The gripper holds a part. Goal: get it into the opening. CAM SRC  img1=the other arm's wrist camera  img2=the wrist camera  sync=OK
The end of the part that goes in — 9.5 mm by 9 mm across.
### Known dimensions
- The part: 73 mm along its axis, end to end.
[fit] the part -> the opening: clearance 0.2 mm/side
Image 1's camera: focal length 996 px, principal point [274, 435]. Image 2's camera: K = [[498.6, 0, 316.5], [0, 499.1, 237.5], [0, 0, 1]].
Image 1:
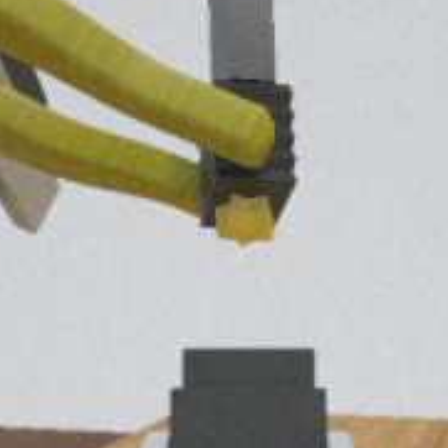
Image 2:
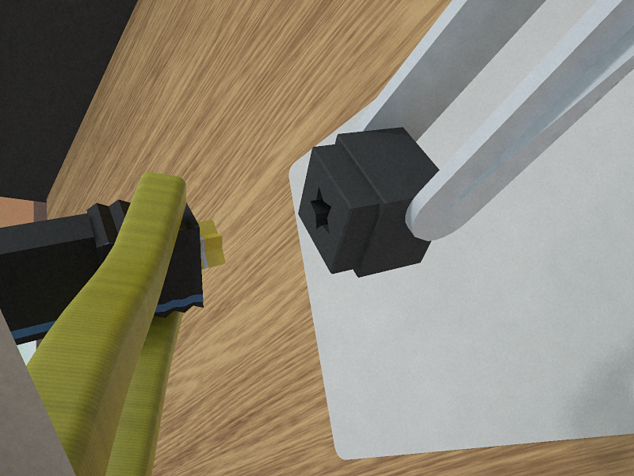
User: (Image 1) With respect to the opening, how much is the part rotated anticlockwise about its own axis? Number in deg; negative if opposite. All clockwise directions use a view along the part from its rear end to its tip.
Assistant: 12
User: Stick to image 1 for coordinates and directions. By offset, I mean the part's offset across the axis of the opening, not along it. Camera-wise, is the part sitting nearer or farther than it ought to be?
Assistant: farther
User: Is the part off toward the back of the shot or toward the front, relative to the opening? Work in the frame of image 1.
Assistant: Toward the back
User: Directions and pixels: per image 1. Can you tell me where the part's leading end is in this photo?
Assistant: [246, 236]
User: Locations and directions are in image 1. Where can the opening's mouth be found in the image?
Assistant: [250, 365]
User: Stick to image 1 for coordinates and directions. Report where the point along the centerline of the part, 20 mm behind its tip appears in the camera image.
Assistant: [243, 122]
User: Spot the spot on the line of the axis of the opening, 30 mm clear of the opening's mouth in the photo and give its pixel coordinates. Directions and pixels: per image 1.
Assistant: [251, 184]
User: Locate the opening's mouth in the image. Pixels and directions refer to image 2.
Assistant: [320, 211]
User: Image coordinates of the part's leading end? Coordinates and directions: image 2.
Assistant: [218, 243]
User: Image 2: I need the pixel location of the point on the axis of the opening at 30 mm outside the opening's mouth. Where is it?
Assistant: [179, 236]
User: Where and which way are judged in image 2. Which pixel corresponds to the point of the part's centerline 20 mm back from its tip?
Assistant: [112, 266]
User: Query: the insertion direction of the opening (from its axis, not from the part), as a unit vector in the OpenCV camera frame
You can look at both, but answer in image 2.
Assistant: [0.90, -0.18, 0.40]
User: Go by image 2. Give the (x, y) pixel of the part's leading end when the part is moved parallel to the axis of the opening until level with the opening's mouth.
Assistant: [319, 225]
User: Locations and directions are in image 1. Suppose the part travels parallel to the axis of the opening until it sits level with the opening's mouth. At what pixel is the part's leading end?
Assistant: [246, 371]
